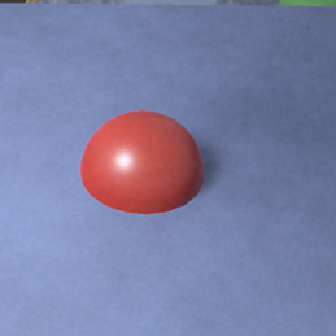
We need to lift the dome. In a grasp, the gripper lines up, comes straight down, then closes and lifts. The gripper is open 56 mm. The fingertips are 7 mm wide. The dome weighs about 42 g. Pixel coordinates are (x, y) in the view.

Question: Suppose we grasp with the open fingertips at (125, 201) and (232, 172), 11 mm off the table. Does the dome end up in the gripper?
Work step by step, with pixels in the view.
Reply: Way in: clear.
The fingers overlap it by 8 mm from their tips.
They only catch its edge, so the first finger pushes it aside.
Answer: No
